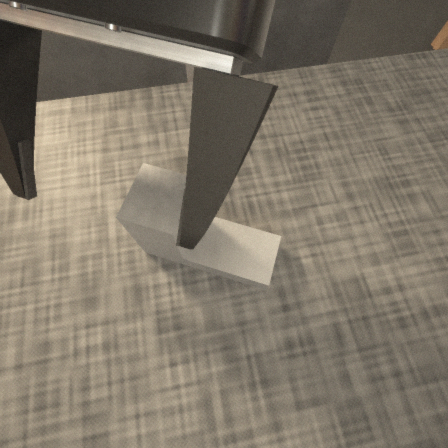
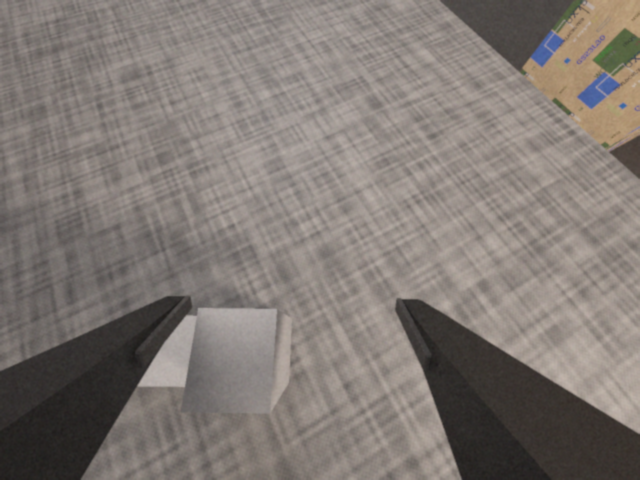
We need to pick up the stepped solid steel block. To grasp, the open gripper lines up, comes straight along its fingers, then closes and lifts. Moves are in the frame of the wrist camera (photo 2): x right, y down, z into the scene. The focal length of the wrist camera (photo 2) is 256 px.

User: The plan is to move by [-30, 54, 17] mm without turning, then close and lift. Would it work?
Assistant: No.
